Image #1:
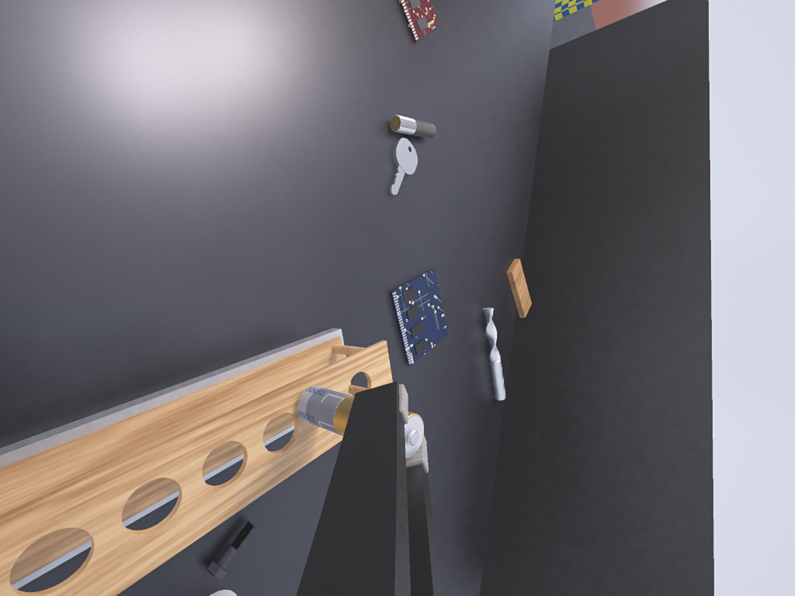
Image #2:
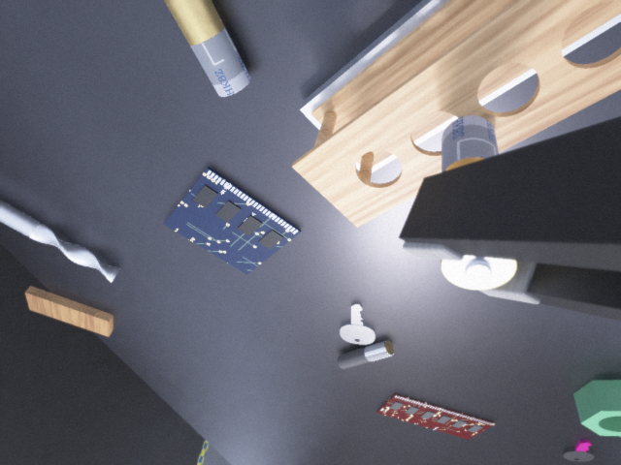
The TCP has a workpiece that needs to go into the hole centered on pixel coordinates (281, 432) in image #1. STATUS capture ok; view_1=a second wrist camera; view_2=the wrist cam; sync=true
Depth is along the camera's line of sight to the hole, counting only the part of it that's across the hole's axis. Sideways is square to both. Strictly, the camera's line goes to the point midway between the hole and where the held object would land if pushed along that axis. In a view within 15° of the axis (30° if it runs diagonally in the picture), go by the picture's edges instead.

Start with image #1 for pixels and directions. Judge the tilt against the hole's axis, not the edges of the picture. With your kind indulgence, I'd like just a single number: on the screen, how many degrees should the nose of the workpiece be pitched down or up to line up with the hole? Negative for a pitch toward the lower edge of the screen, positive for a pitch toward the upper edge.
-2°
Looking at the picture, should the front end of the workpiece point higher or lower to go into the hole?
lower
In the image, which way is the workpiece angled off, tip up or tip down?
Tip up
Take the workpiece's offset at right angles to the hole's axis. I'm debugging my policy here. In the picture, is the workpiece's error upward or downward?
Upward
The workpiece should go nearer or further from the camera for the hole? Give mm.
Nearer, 7 mm.
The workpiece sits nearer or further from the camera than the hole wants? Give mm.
Further, 7 mm.
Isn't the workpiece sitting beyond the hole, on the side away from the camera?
Yes
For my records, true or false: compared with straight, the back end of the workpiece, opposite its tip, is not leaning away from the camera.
False
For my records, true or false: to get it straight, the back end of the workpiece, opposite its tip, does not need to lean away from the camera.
True
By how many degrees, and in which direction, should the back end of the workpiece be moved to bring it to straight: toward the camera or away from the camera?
2°, toward the camera
